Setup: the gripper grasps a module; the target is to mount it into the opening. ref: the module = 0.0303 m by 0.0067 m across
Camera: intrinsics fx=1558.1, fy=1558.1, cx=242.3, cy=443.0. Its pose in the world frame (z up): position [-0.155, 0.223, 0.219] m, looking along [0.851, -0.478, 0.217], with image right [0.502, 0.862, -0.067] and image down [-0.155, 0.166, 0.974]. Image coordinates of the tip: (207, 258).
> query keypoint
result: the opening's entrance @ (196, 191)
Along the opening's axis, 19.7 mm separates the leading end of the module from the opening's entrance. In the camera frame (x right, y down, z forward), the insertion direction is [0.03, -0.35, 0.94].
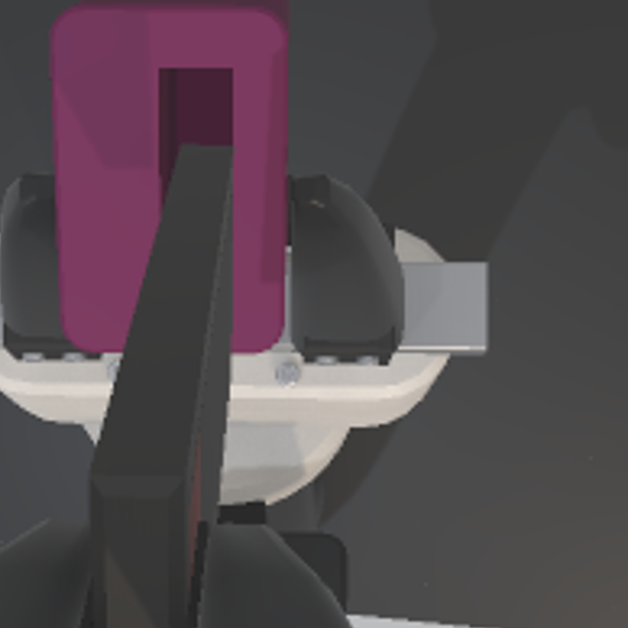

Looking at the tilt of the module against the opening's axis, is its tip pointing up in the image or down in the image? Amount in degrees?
up, 3.9°

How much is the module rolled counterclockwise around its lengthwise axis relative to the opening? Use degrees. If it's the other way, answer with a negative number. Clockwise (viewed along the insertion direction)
-0.6

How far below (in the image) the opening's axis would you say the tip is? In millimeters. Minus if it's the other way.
5.0

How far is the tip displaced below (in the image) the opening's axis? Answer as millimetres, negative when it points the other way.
5.0
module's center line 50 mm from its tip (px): (183, 406)
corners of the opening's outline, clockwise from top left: (157, 67), (233, 68), (232, 308), (161, 307)
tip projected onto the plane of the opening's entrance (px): (214, 225)
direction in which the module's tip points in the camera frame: [0.03, -0.41, 0.91]

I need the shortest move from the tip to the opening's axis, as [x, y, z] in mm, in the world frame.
[-2.0, -2.2, -4.7]
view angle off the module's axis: 17.6°

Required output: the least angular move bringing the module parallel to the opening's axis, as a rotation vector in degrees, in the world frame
[-2, -3, 0]

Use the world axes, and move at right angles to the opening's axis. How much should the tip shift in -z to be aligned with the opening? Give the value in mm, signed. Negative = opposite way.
4.7

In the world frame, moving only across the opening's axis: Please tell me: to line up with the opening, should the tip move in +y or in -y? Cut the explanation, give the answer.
-y

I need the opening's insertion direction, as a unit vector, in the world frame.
[0.87, -0.48, -0.13]
